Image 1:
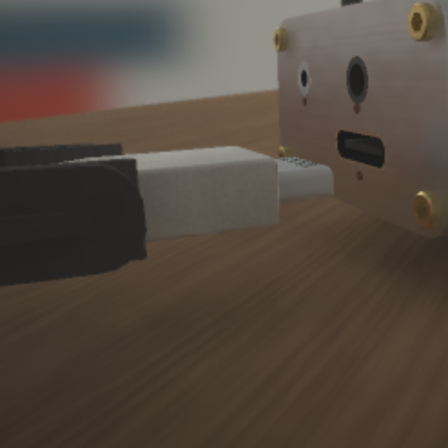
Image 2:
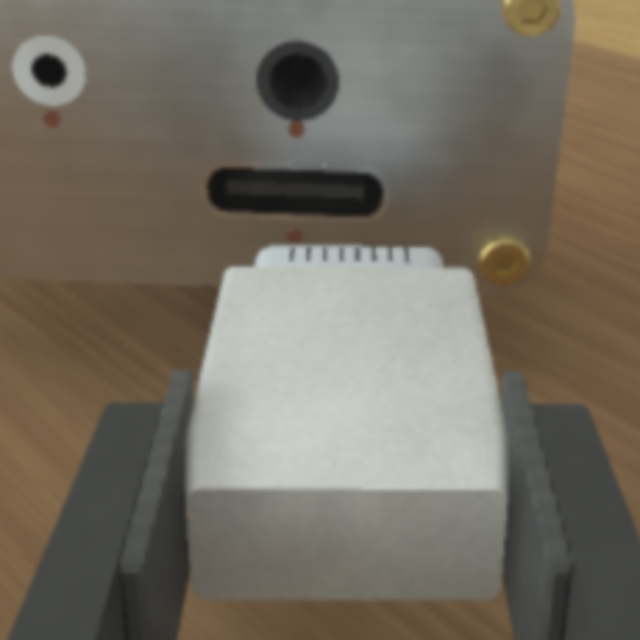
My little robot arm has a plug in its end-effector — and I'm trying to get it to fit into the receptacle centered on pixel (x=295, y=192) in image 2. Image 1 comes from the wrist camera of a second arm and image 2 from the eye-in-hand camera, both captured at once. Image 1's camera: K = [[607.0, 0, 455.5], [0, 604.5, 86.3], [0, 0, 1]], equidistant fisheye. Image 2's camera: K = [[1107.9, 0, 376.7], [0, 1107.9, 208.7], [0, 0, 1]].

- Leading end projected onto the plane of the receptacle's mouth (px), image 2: [349, 217]
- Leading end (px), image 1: [311, 175]
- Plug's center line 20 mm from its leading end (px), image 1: [207, 187]
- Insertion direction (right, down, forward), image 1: [0.81, -0.05, 0.59]
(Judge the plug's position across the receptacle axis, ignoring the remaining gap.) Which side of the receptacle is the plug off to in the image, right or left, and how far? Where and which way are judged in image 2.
Right, 7 mm
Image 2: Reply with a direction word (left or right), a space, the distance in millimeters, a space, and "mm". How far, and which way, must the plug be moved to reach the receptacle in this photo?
left 7 mm
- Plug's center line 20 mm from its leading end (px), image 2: [348, 361]
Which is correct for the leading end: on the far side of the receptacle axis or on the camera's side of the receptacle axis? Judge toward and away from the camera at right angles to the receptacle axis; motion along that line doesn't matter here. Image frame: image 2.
Far side
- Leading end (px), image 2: [349, 267]
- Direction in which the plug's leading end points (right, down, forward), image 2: [-0.02, -0.40, 0.92]
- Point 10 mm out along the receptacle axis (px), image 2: [291, 226]
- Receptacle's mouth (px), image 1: [359, 148]
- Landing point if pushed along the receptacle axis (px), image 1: [375, 167]
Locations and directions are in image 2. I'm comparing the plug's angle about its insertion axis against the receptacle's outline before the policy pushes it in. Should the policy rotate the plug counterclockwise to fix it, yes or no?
No.
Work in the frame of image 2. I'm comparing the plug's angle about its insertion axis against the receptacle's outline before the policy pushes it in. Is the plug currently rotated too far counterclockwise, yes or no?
Yes.
